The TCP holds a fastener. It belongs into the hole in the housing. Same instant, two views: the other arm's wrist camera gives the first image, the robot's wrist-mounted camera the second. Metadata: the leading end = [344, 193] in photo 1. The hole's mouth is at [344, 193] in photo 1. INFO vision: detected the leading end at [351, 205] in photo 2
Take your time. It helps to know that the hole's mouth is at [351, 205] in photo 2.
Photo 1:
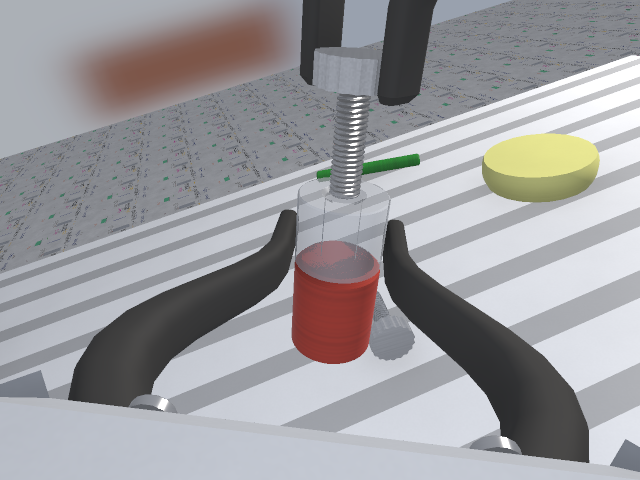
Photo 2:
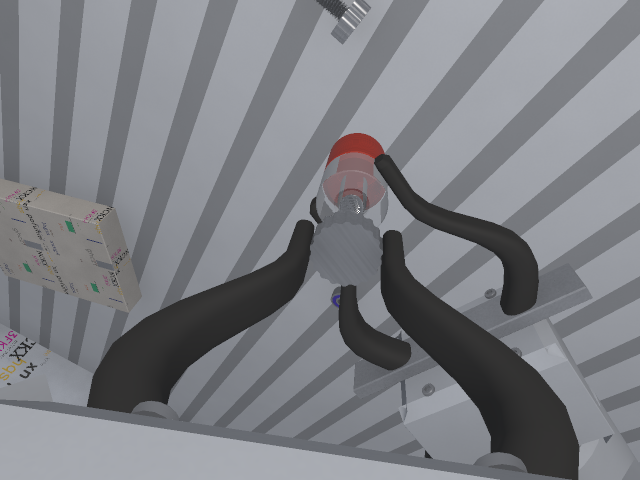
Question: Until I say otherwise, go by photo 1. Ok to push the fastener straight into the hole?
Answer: Yes. It's lined up and straight, so guide it straight in.
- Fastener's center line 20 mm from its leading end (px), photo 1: [352, 113]
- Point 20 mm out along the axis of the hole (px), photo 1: [352, 114]
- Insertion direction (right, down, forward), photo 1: [-0.06, 0.87, 0.48]
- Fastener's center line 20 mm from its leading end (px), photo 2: [348, 232]
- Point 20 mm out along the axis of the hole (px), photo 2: [348, 232]
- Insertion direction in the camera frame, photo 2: [0.11, -0.45, 0.88]
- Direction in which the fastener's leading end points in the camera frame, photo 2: [0.11, -0.45, 0.88]
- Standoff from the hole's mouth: 0.1 mm
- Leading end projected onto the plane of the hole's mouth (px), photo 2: [351, 205]
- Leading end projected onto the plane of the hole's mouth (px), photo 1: [344, 193]
